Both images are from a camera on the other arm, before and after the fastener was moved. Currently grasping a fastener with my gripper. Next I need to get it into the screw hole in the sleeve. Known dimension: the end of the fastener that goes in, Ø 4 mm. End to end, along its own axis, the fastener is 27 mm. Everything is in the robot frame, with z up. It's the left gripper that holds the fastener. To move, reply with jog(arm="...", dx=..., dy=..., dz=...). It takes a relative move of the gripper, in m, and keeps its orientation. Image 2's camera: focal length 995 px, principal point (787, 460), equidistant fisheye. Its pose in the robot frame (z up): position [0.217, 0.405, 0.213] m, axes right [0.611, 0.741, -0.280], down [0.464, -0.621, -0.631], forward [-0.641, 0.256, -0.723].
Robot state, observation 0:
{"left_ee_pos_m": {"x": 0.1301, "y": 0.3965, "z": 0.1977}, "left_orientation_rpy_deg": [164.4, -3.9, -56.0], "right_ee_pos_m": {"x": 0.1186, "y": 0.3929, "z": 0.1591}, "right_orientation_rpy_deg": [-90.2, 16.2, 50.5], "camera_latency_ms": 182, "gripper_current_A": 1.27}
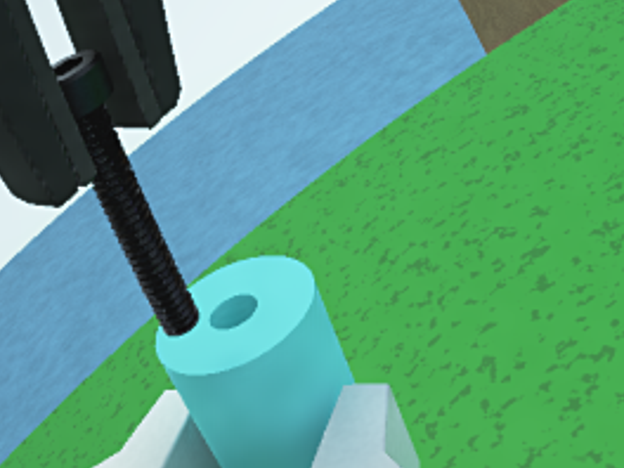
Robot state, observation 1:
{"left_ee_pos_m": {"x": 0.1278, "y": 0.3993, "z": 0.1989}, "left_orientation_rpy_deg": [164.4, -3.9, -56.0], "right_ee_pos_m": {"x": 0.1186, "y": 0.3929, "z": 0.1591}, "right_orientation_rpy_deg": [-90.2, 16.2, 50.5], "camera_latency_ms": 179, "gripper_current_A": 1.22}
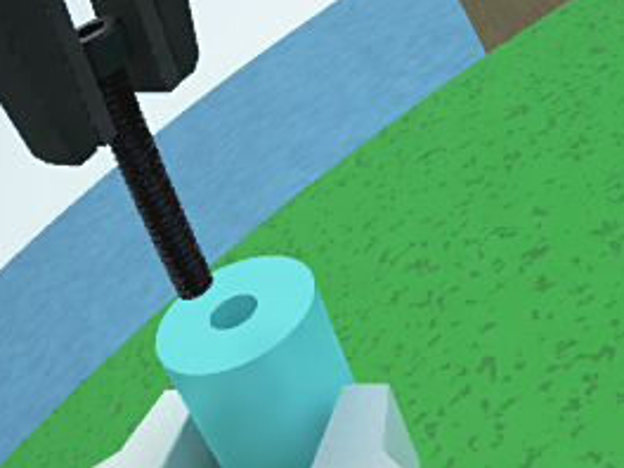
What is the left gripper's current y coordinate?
0.3993 m
